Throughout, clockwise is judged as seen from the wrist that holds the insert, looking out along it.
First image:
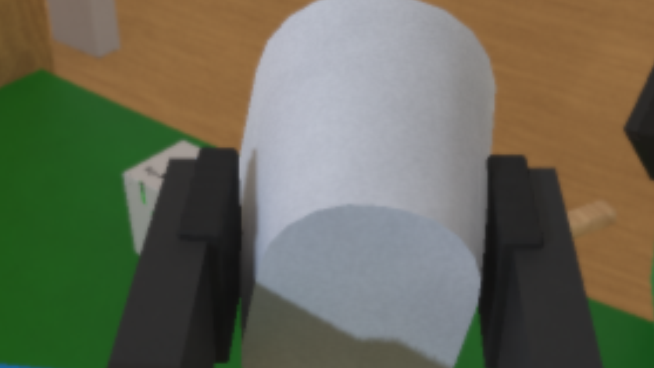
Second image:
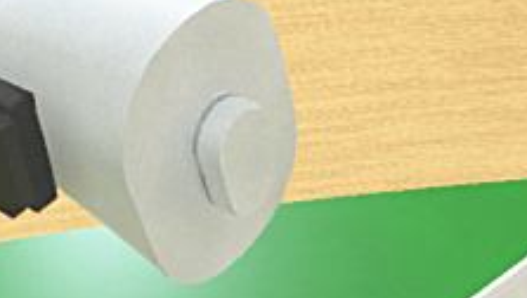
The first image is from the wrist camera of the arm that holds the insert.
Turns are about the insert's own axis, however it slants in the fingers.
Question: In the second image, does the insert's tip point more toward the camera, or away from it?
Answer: toward
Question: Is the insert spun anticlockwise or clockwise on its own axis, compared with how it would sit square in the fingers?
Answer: clockwise
